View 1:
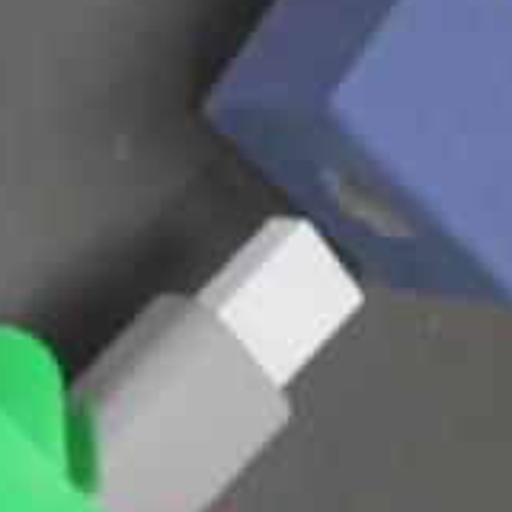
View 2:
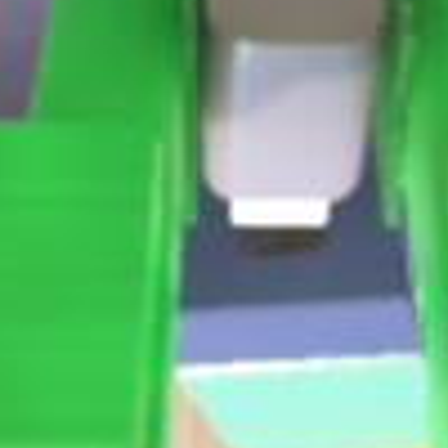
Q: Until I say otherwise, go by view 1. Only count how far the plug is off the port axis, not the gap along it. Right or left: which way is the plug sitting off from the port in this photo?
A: left

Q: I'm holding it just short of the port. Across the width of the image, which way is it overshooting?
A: To the left.

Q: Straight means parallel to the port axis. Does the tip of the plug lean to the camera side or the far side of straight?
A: It leans to the far side, by 5°.

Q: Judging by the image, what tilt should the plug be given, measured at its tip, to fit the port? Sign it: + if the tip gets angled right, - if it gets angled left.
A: -9°
